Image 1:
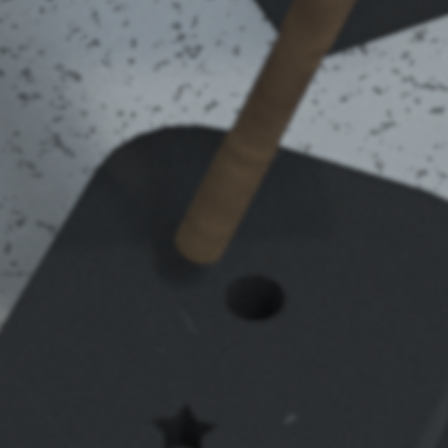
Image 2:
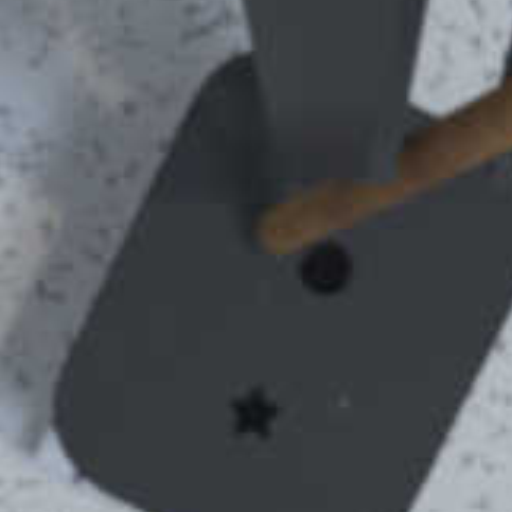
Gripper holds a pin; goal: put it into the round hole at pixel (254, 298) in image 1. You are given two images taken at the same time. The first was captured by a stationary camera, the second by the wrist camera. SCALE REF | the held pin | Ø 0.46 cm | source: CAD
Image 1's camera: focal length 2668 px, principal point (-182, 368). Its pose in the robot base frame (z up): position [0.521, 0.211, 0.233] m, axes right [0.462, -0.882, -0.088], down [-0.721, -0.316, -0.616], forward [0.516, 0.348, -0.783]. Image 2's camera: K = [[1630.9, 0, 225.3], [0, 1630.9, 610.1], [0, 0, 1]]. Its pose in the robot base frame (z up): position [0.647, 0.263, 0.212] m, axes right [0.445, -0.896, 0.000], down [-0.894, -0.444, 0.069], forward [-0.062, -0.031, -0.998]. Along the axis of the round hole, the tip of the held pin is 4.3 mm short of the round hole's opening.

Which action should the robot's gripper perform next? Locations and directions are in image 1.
Swing the pin's top 17.7° left and 3.2° to the near side, pivoting on its tip. Move the pin 5 mm right and 2 mm to the near side. Then guide it straight in.
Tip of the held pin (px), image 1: (198, 246)
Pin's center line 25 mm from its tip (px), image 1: (294, 59)
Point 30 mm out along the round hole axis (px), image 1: (269, 73)
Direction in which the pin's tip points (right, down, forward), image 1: [-0.22, 0.61, 0.76]
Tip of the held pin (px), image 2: (278, 232)
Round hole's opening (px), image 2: (325, 268)
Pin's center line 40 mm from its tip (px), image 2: (448, 145)
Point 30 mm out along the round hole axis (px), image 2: (346, 220)
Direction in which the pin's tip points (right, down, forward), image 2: [-0.31, -0.05, 0.95]
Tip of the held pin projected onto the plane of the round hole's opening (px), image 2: (277, 239)
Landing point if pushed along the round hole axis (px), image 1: (197, 275)
